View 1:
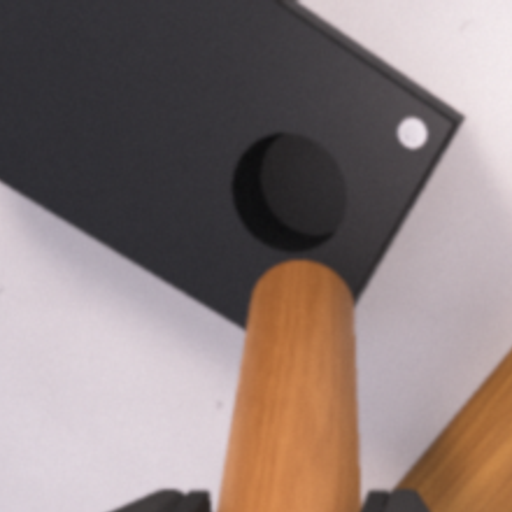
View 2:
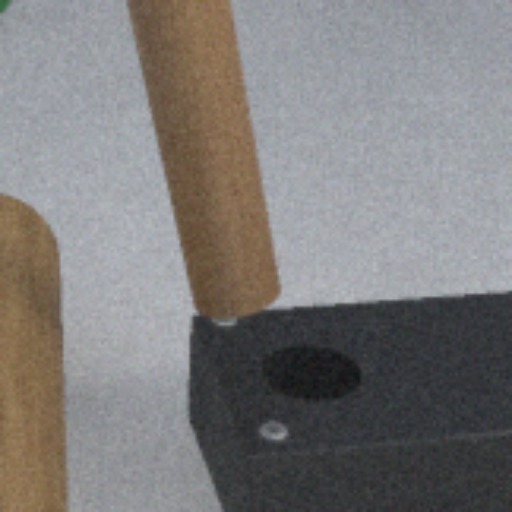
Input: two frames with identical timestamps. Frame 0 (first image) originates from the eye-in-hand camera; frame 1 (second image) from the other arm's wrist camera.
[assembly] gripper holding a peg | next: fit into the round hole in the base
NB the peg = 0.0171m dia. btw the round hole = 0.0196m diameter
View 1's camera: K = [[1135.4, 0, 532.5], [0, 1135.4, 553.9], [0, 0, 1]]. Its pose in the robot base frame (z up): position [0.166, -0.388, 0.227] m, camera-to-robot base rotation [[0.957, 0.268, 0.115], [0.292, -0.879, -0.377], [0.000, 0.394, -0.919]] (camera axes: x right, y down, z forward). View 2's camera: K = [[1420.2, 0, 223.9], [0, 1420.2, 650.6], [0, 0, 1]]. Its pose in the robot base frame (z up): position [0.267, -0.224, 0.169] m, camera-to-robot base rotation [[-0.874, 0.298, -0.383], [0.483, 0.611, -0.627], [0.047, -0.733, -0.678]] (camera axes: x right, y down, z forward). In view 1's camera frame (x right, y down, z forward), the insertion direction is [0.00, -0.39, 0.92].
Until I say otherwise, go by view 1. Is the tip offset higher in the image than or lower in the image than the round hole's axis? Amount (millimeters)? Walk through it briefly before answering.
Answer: Tip at [303, 310], round hole at [289, 193]
Gap along the axis ≈ 9.7 mm
Pushed straight in, it lands at [313, 299]
Its miss has a component of 105.6 px down in the image
Scale that way ≈ 5.93 px/mm
Offset = 105.6 / 5.93 = 17.8 mm
Answer: Lower, 17.8 mm
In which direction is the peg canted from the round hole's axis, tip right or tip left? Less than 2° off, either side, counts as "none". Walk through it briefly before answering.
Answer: Tip at [303, 310]
50 mm back along its center line: [294, 451]
If it were straight, that would be at [230, 386]
The difference has a component of 54.6 px right
At about 7.67 px/mm, that's 54.6 / 7.67 = 7.1 mm
Its rear end leans asin(7.1 / 50) = 8° that way, so its tip points left
Answer: Left
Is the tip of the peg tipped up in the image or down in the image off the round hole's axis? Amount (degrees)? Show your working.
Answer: Tip at [303, 310]
50 mm back along its center line: [294, 451]
If it were straight, that would be at [230, 386]
The difference has a component of 68.5 px down in the image
At about 7.44 px/mm, that's 68.5 / 7.44 = 9.2 mm
Its rear end leans asin(9.2 / 50) = 11° that way, so its tip points up in the image
Answer: Up, 11°
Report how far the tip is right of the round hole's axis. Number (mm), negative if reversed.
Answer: 2.7
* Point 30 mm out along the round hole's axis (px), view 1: [249, 214]
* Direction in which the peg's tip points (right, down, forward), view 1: [-0.14, -0.55, 0.82]
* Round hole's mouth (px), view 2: [311, 372]
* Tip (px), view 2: [237, 296]
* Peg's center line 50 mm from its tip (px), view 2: [184, 30]
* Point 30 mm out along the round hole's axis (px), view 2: [326, 225]
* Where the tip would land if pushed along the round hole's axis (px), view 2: [234, 340]
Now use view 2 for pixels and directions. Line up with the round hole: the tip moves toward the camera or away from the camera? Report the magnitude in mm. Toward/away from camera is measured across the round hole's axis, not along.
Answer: Toward, 9.4 mm
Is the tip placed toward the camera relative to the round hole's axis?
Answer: No
